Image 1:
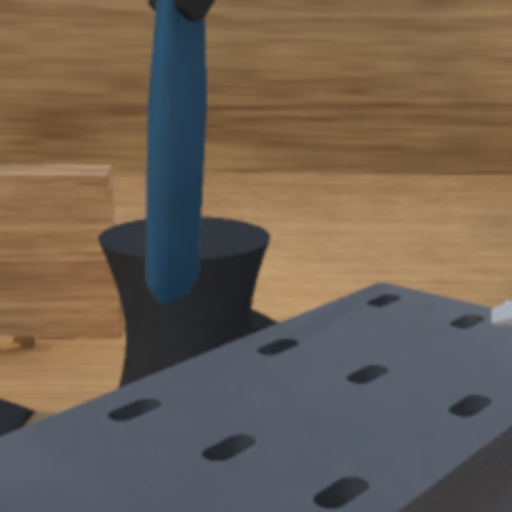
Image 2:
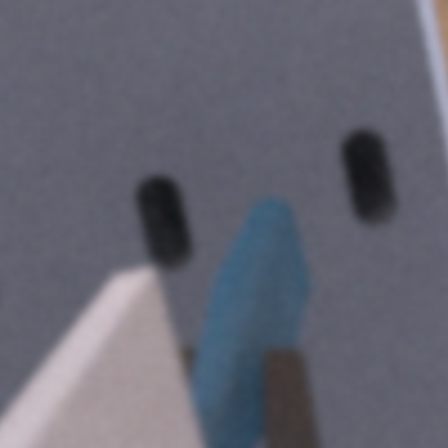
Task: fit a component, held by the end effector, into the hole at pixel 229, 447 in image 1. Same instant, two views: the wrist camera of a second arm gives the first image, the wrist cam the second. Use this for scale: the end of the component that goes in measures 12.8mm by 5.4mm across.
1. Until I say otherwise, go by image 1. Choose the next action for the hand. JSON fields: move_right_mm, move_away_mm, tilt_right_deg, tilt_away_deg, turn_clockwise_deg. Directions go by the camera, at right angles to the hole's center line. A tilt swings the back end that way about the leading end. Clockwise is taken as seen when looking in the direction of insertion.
{"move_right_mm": 10.9, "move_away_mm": -10.6, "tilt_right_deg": -4, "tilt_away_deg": 5, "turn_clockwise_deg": 1}
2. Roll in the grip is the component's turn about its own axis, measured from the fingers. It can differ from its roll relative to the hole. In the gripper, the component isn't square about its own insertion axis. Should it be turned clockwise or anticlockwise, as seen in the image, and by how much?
clockwise, 14°
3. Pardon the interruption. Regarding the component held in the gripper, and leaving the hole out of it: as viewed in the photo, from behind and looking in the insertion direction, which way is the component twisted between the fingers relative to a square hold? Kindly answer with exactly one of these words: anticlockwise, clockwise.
anticlockwise
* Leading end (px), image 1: (171, 297)
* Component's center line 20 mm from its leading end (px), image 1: (174, 195)
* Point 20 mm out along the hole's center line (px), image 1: (228, 356)
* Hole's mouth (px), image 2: (164, 223)
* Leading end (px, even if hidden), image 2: (282, 244)
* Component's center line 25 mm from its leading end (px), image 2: (262, 300)
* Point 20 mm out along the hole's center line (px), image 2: (157, 255)
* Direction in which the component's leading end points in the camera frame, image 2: [0.12, -0.33, 0.94]
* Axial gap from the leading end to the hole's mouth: 28.7 mm
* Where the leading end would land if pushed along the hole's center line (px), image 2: (274, 200)
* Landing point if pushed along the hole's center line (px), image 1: (177, 426)
